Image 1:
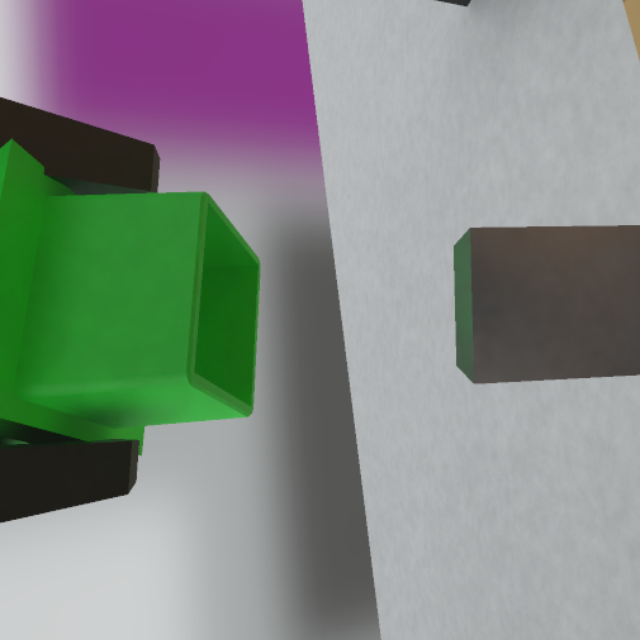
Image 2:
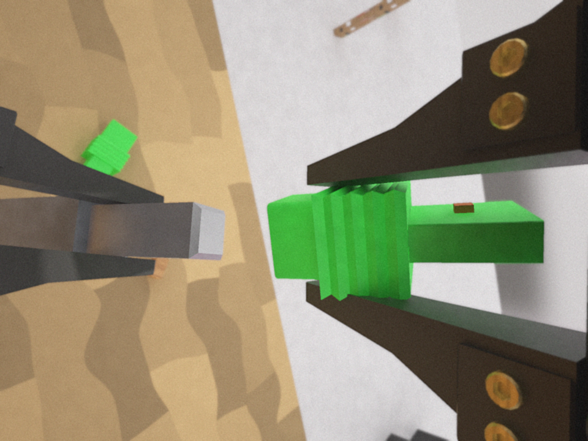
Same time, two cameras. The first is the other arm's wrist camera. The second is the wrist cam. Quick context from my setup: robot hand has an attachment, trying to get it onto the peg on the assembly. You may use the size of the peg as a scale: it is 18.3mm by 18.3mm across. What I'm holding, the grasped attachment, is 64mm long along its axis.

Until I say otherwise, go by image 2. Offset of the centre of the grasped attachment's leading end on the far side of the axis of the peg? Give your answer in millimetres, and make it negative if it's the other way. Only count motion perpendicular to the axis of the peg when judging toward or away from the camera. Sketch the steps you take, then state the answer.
Image 2: leading end at (284, 233), peg at (212, 232)
Image 1: leading end at (231, 311), peg at (456, 305)
Let g be the gap along the axis, d the offset away from image 2's camera, and s the offset downward in image 2
s ≈ 0.2 mm
In image 2 it looks 22.0 mm out along the axis: 0.83 g + 0.56 d = 22.0
In image 1 it looks 26.7 mm out along the axis: 1.0 g - 0.02 d = 26.7
Solving: g = 26.7 mm, d = -0.3 mm
So: -0.3
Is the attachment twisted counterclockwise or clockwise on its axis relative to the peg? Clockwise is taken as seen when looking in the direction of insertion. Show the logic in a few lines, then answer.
Across its leading end, its midline runs from (280, 198) to (288, 268)
Matched to the peg, that would run from (285, 198) to (284, 270)
So it's rolled about 19° counterclockwise
So: Counterclockwise
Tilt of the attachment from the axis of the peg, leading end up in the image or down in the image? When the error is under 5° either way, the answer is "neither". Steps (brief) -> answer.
Leading end at (284, 233)
50 mm back along its center line: (461, 229)
If it were straight, that would be at (461, 235)
The difference has a component of 5.7 px up in the image
At about 3.82 px/mm, that's 5.7 / 3.82 = 1.5 mm
Its tail end leans asin(1.5 / 50) = 2° that way, so its leading end points down in the image
So: neither
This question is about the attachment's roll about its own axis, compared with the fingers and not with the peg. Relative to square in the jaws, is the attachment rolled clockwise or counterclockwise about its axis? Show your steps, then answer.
Across its leading end, its midline runs from (280, 198) to (288, 268)
Square in the fingers, that would run from (283, 198) to (286, 269)
So it's rolled about 11° counterclockwise
So: Counterclockwise
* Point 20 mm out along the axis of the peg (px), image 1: (289, 310)
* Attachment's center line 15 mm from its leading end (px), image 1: (92, 319)
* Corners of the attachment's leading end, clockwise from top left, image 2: (265, 203), (293, 194), (299, 257), (274, 280)
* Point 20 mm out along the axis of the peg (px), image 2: (265, 233)
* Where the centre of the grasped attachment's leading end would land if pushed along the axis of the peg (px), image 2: (212, 233)
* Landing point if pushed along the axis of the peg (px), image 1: (456, 303)
